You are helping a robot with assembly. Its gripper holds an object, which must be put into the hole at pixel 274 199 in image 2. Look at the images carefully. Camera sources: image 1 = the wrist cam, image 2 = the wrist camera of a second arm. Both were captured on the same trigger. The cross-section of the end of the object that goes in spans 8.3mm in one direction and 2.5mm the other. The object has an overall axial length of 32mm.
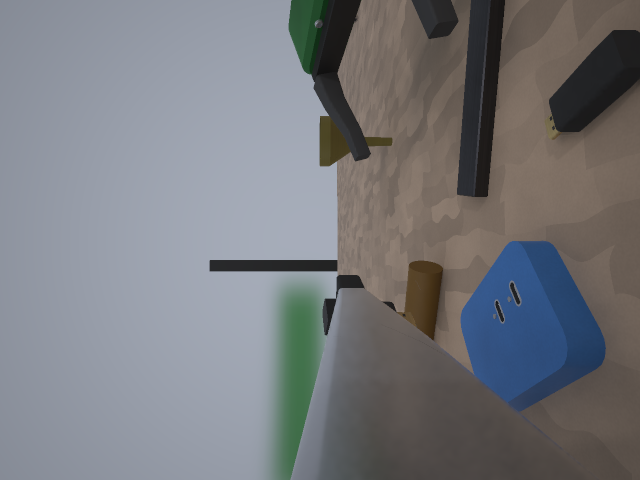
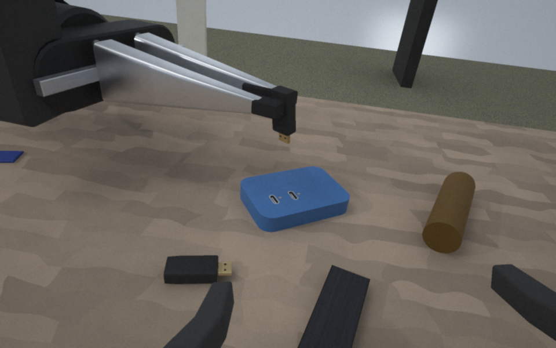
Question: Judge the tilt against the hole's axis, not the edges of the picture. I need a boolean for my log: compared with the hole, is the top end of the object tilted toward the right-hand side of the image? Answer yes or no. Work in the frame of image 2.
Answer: no
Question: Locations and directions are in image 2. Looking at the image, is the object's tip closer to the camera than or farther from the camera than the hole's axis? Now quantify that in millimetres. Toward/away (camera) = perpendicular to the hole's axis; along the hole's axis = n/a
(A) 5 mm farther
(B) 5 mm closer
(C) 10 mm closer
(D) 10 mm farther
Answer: D
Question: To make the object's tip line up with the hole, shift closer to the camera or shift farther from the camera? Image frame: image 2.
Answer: Closer
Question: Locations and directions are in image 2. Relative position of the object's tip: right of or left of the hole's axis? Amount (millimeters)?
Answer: 3 mm right
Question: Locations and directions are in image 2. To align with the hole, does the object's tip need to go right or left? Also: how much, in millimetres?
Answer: 3 mm left
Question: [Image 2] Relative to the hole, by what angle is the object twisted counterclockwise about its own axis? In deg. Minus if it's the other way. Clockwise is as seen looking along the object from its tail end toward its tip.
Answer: 20
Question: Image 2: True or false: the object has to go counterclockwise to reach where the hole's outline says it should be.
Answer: False.
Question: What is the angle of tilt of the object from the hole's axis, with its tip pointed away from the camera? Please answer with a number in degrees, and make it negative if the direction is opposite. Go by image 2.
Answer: 4
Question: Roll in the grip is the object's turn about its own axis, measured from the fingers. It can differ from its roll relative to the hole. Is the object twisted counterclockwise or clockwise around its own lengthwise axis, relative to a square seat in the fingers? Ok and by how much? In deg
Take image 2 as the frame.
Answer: 20° clockwise
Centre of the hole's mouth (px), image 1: (515, 293)
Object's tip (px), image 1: (413, 321)
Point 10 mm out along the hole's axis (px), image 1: (487, 293)
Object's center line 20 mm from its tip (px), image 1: (358, 318)
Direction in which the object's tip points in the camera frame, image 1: [0.99, 0.09, 0.11]
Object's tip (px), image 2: (284, 141)
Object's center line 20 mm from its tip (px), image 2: (283, 110)
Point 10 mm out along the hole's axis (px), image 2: (275, 186)
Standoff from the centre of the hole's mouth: 36 mm
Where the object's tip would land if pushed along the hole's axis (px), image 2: (279, 190)
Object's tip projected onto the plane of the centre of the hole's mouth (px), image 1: (513, 321)
